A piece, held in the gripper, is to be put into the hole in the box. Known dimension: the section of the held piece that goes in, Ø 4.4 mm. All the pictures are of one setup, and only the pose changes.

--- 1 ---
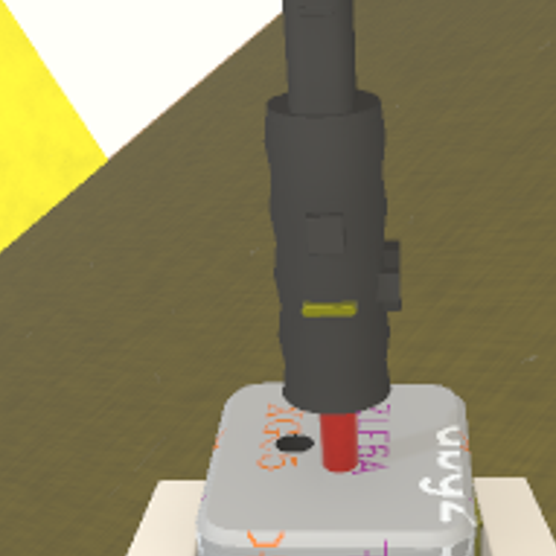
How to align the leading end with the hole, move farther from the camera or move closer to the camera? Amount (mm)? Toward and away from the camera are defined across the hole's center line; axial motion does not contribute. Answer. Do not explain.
farther, 5.6 mm
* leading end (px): (340, 463)
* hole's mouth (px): (294, 443)
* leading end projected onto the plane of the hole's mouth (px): (340, 465)
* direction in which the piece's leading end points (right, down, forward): [0.03, 0.82, 0.56]

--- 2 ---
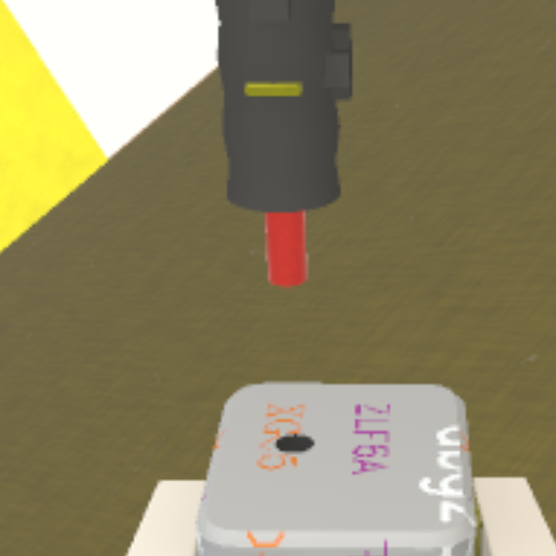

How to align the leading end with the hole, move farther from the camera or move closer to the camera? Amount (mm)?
closer, 0.1 mm
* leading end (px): (287, 279)
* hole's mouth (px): (294, 443)
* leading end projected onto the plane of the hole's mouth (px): (294, 443)
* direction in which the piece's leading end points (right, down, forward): [0.01, 0.82, 0.57]

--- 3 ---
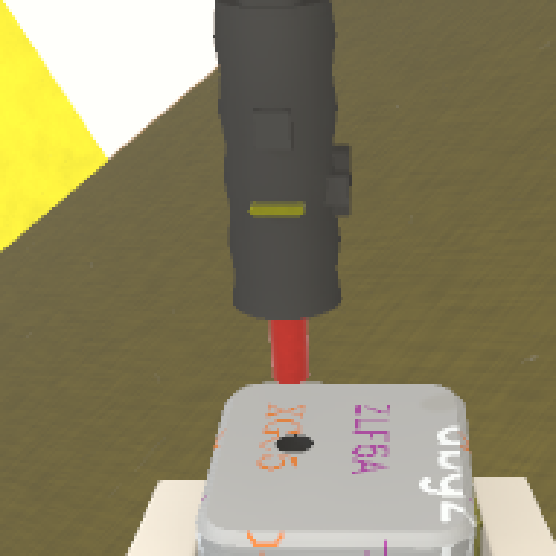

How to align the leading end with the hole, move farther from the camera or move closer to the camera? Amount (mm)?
closer, 0.1 mm
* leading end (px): (290, 376)
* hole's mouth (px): (294, 443)
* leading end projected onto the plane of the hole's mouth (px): (293, 443)
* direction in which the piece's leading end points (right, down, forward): [0.01, 0.83, 0.56]

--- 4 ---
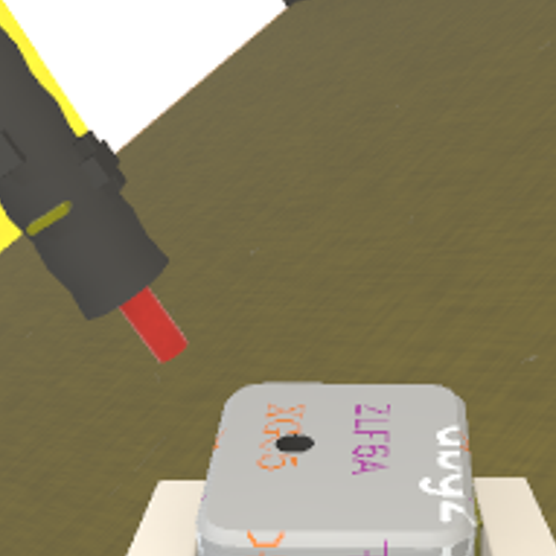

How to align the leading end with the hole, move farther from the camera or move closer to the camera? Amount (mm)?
closer, 10.6 mm
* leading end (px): (173, 351)
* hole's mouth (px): (294, 443)
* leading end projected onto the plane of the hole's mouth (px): (179, 411)
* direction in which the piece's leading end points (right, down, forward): [0.51, 0.71, 0.48]
